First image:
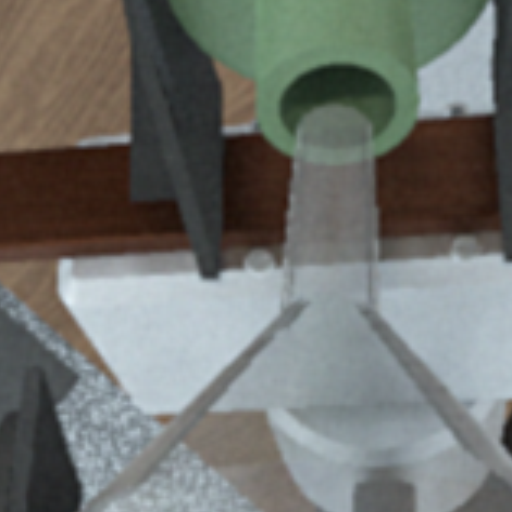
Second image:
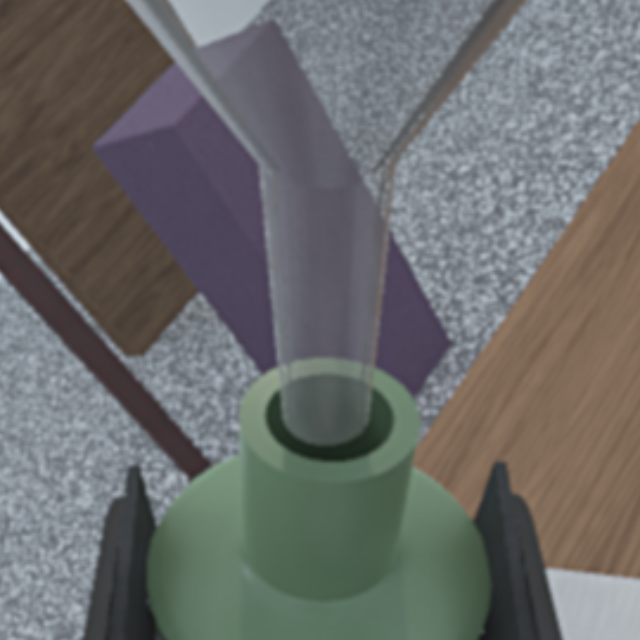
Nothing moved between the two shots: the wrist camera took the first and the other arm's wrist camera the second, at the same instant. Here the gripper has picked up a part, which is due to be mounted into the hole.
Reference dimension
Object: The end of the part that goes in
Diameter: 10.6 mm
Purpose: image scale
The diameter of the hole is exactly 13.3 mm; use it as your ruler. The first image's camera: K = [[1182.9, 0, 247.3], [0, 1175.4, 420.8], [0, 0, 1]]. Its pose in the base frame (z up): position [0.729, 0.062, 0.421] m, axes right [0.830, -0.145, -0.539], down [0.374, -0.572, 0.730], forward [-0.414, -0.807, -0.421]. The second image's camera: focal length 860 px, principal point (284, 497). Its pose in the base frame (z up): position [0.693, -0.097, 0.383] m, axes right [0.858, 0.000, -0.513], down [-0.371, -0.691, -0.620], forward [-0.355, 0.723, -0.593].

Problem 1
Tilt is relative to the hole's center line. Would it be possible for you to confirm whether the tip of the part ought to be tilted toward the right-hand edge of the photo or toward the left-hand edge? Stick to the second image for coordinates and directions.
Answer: It ought to be tilted toward the left-hand edge.

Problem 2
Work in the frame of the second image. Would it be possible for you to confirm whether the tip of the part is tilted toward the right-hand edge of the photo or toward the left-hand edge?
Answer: It is tilted toward the right-hand edge.

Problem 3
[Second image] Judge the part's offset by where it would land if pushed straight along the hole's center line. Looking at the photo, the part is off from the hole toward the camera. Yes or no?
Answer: Yes

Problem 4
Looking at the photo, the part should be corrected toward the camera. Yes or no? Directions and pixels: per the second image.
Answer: No
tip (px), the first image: (334, 132)
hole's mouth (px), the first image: (337, 108)
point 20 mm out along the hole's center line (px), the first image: (343, 245)
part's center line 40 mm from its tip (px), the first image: (326, 435)
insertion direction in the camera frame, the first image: [0.01, -0.86, 0.51]
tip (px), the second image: (325, 415)
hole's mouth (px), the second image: (329, 415)
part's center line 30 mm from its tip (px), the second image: (327, 112)
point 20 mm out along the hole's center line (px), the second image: (342, 242)
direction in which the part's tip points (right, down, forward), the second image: [0.03, 0.67, 0.74]
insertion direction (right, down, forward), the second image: [-0.02, 0.67, 0.75]
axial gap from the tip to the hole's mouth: 1.9 mm
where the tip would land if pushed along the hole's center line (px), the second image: (324, 428)
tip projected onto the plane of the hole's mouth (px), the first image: (334, 120)

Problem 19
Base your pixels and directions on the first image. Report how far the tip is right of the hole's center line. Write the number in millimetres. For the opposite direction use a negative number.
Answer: -0.4

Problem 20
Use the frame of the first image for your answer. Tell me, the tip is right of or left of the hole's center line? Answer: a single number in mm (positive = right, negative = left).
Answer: -0.4
